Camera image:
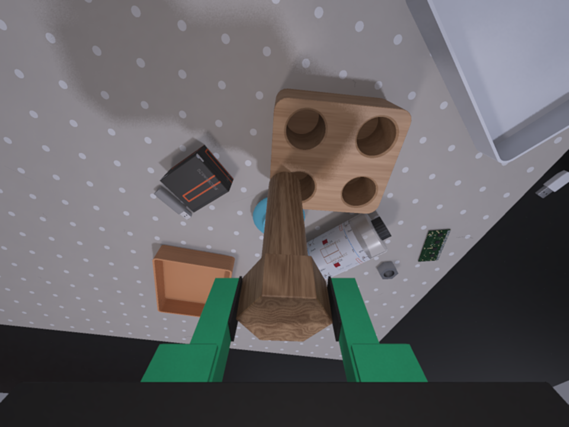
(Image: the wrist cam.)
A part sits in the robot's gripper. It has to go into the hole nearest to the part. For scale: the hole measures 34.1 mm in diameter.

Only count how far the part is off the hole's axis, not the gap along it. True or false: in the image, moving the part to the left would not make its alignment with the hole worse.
False
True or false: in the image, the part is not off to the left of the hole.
False
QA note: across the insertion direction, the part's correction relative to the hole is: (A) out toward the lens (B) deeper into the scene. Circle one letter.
B
